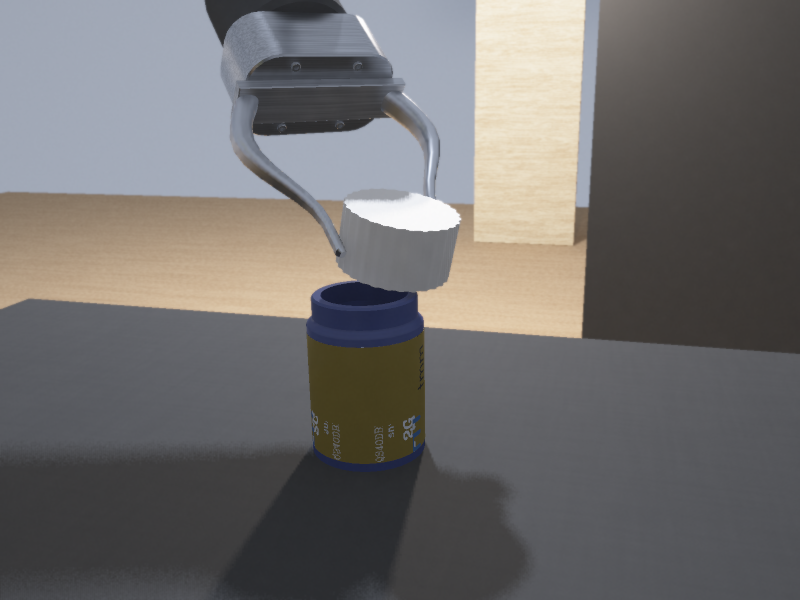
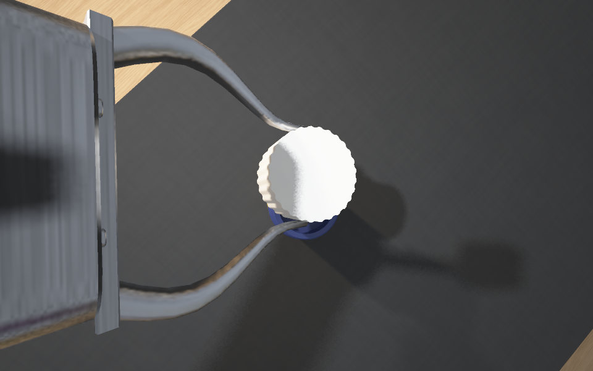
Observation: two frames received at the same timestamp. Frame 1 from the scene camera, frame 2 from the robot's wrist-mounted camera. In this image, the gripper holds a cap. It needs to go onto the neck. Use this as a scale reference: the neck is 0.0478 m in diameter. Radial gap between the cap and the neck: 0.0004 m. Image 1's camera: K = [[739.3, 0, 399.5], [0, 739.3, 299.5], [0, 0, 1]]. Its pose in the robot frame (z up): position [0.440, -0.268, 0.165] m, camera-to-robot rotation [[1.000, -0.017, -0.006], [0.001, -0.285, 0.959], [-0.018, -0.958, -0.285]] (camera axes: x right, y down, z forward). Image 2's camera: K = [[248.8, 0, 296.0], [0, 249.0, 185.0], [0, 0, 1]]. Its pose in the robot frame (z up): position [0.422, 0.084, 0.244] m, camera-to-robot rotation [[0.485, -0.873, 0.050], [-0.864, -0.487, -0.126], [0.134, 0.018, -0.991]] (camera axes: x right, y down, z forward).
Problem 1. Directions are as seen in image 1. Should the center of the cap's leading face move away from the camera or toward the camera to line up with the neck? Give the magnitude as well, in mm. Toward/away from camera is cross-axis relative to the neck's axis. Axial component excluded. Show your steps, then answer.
Leading end at [392, 266], neck at [364, 293]
Gap along the axis ≈ 7.9 mm
Pushed straight on, it lands at [392, 283]
Its miss has a component of 9.2 px away from the camera
Scale that way ≈ 0.59 px/mm
Offset = 9.2 / 0.59 = 15.6 mm
Answer: 15.6 mm toward
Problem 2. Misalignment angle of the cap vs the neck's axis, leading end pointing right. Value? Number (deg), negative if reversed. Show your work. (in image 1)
Leading end at [392, 266]
20 mm back along its center line: [399, 226]
If it were straight, that would be at [391, 224]
The difference has a component of 7.7 px right
At about 2.2 px/mm, that's 7.7 / 2.2 = 3.5 mm
Its tail end leans asin(3.5 / 20) = 10° that way, so its leading end points left
Answer: -10
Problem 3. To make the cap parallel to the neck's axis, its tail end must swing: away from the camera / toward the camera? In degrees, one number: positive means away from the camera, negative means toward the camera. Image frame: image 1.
10
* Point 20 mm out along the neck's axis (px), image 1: [362, 249]
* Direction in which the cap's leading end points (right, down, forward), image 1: [-0.16, 0.89, 0.43]
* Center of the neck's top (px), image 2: [306, 205]
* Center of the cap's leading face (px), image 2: [296, 178]
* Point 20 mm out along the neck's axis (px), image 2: [312, 209]
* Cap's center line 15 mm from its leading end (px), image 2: [305, 176]
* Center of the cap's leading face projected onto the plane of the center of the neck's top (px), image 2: [295, 178]
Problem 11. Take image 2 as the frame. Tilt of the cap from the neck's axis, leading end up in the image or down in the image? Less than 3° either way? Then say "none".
Down
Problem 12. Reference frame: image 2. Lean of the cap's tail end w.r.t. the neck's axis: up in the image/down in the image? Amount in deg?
5° up
